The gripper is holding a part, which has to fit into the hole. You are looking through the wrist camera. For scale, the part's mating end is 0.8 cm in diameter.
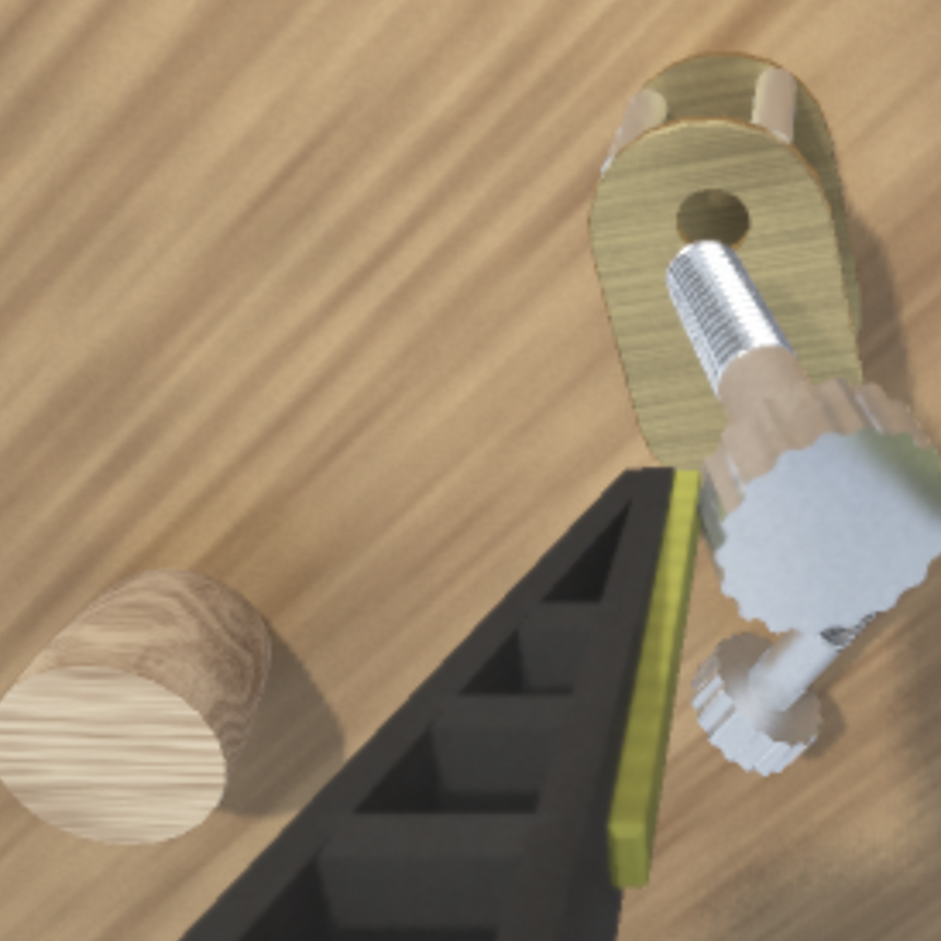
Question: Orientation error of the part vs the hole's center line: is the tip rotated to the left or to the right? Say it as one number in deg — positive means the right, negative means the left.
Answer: -20
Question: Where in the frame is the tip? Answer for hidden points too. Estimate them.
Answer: (702, 273)
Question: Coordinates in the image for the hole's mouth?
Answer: (713, 222)
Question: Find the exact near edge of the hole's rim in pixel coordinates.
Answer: (719, 189)
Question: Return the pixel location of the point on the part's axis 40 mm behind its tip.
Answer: (834, 525)
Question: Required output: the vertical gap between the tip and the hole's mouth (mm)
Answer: 15.2 mm
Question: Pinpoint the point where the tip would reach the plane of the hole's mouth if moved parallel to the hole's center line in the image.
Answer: (714, 212)
